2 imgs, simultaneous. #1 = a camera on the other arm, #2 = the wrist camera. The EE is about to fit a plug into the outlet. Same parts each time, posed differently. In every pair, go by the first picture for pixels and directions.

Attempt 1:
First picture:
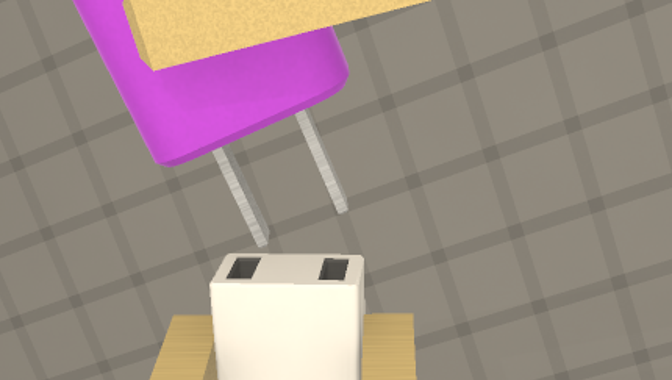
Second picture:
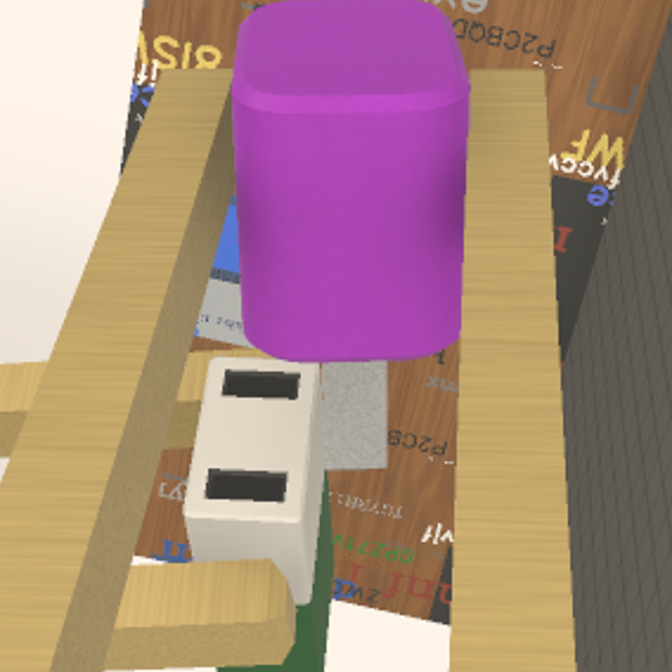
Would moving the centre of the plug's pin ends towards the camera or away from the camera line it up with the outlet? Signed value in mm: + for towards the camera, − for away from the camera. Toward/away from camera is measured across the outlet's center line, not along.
10.6
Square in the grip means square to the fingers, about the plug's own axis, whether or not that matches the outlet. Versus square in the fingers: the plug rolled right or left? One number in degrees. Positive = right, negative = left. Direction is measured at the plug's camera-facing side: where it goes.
7.1
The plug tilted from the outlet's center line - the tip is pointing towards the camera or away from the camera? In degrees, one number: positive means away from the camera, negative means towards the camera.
-2.5
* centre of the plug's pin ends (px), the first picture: (304, 224)
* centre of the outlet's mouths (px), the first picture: (288, 268)

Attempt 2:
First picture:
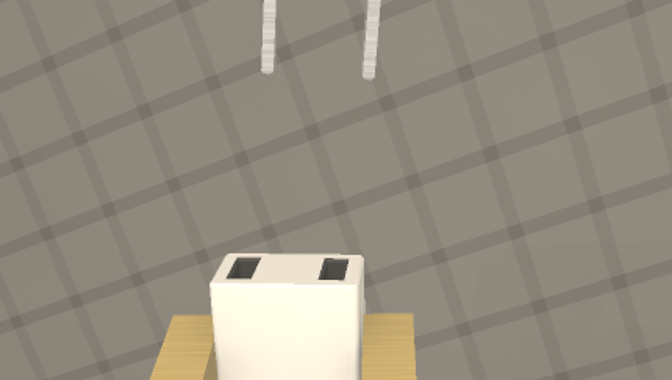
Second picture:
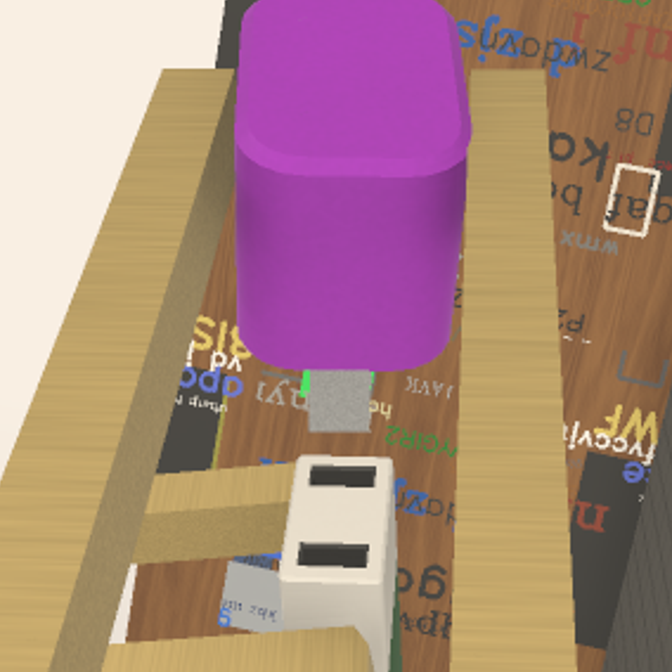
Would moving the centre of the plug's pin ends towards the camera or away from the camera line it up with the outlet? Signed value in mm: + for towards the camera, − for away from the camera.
1.0
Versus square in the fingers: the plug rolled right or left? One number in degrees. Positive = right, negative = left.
6.0
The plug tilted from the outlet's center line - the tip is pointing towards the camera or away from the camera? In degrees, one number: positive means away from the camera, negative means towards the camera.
-4.7
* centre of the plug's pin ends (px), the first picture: (317, 74)
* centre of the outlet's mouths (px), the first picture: (288, 268)

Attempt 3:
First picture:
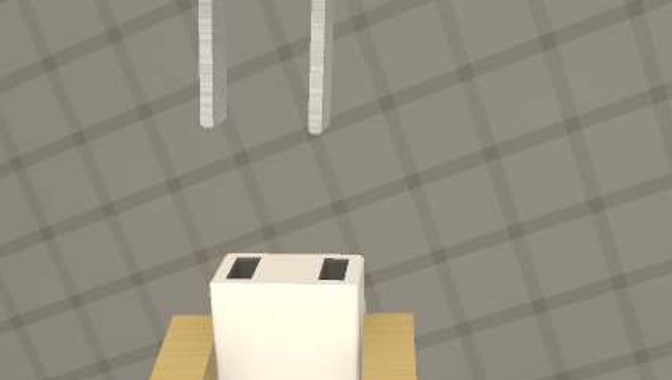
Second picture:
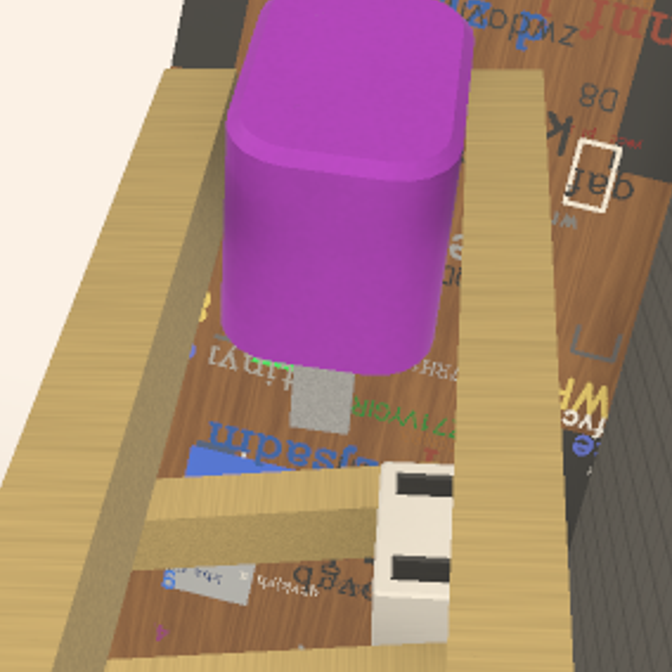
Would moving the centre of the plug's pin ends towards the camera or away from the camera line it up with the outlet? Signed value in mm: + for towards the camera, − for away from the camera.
-11.8
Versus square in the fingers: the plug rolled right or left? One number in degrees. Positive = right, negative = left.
-2.4
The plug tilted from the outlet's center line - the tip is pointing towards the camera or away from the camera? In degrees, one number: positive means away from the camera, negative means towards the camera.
-3.7
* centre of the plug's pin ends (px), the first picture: (266, 127)
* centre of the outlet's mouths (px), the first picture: (288, 268)

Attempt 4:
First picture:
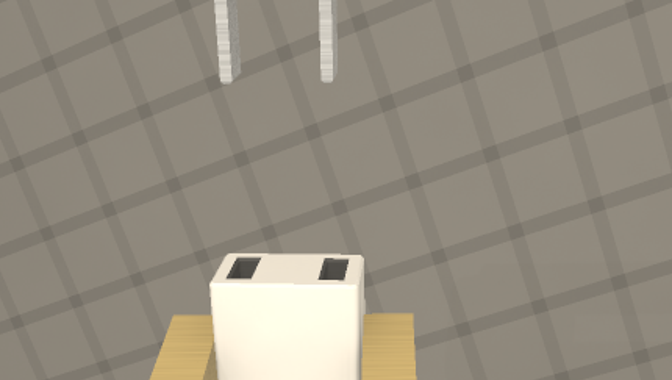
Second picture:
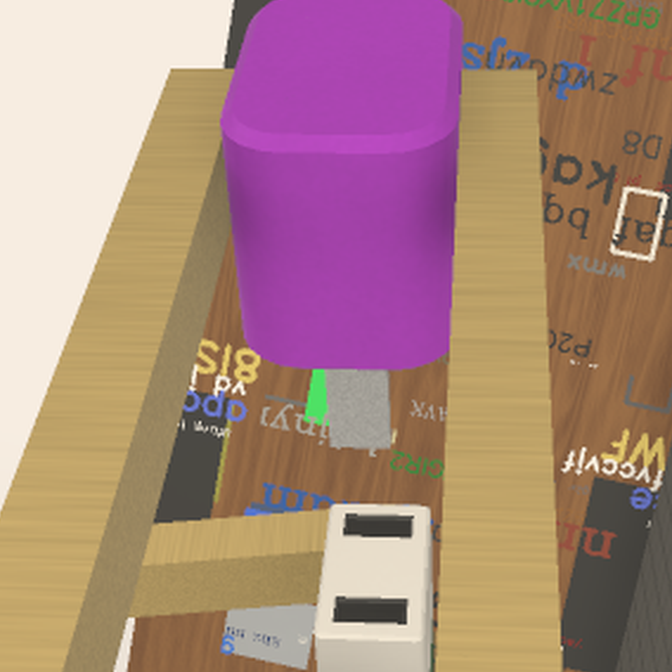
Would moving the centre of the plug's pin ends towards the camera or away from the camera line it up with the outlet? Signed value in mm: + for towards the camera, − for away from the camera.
0.0
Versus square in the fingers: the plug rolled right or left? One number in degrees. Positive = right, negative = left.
0.0
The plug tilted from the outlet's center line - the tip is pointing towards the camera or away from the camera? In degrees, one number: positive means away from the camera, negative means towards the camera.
0.0
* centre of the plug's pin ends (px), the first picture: (280, 79)
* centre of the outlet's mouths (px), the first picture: (288, 268)

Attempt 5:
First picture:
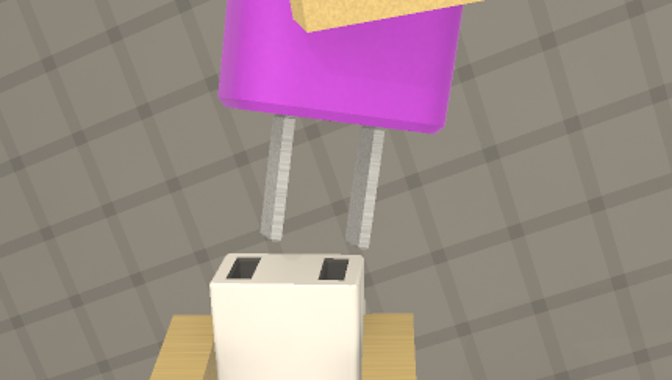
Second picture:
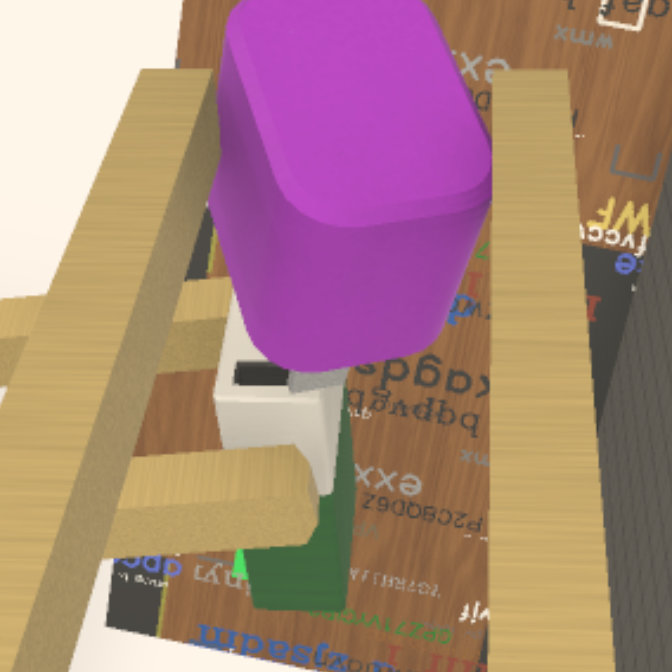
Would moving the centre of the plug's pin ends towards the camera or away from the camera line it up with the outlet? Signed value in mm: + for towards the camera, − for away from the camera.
2.7
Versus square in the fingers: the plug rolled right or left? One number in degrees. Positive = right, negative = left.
21.4
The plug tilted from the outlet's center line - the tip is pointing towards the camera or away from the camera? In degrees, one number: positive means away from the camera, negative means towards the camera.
-12.3
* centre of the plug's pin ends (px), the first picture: (313, 242)
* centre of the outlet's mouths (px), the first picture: (288, 268)
